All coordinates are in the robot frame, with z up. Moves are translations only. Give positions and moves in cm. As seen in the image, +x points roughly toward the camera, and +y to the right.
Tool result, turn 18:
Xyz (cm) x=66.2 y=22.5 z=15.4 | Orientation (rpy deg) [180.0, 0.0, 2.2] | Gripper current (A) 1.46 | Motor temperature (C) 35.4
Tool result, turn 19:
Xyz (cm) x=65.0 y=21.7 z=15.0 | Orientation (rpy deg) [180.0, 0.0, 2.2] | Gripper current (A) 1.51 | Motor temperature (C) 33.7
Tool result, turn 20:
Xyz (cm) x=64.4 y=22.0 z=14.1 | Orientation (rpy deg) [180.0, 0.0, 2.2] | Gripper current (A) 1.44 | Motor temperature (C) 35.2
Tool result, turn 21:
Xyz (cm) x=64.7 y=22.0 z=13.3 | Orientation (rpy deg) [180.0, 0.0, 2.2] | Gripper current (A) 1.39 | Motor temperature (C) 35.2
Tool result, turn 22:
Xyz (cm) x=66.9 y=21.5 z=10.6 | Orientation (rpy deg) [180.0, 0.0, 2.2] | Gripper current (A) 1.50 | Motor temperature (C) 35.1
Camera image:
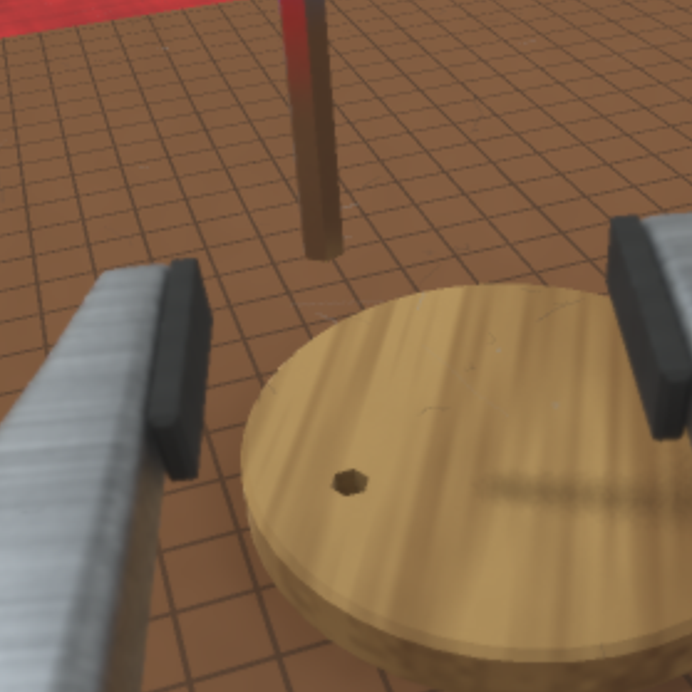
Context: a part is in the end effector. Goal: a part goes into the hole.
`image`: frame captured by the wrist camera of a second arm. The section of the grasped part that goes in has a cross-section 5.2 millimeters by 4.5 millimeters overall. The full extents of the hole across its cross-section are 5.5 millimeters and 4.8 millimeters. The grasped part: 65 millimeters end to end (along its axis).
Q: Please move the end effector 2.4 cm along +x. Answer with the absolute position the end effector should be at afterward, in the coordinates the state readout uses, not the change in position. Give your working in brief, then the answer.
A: Now at x=66.9 y=21.5 z=10.6
Move by x=2.4 y=0.0 z=0.0
x: 66.9 + 2.4 = 69.3
y: 21.5 + 0.0 = 21.5
z: 10.6 + 0.0 = 10.6
=> x=69.3 y=21.5 z=10.6
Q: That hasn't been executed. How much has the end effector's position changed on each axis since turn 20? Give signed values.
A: x=2.5 y=-0.5 z=-3.5
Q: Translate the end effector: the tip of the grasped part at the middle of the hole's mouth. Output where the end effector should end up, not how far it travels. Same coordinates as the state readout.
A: x=67.0 y=21.6 z=7.0
